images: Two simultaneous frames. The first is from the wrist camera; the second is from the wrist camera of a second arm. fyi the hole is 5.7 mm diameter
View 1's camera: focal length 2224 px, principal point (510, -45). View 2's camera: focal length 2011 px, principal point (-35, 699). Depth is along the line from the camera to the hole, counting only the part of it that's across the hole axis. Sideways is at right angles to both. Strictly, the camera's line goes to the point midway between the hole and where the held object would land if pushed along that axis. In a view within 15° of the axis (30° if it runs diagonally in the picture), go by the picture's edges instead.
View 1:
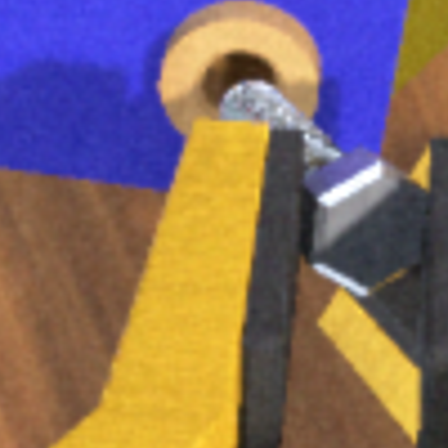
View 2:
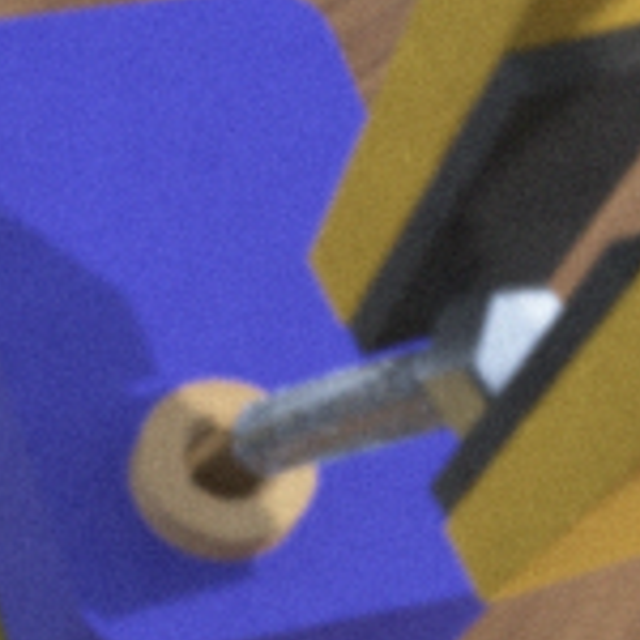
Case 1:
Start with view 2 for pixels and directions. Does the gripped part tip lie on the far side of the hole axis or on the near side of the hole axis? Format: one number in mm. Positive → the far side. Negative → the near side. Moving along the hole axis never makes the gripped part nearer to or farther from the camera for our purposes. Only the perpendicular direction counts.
-0.2

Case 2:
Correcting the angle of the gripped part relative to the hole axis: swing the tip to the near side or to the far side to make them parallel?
Near side

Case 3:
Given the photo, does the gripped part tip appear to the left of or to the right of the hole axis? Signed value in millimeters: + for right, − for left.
+1.3

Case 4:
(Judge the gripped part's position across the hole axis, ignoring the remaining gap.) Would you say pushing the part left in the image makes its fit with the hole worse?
No

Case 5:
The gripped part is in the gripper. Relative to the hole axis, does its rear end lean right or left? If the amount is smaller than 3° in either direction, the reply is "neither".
Right

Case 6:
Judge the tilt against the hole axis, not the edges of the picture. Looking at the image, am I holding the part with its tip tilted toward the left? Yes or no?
Yes
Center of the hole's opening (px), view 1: (239, 89)
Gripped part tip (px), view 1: (250, 111)
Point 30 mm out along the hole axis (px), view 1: (199, 333)
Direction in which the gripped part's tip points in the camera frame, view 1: [-0.43, -0.25, 0.87]
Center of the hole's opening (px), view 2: (228, 458)
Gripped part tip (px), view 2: (262, 438)
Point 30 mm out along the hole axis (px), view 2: (379, 176)
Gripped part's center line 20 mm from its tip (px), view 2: (476, 375)
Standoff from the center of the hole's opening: 4.2 mm
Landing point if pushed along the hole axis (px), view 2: (244, 470)
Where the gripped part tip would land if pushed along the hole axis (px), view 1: (254, 82)

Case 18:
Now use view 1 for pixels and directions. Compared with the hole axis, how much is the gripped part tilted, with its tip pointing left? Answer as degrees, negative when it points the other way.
+21.4

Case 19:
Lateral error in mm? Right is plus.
1.0 mm
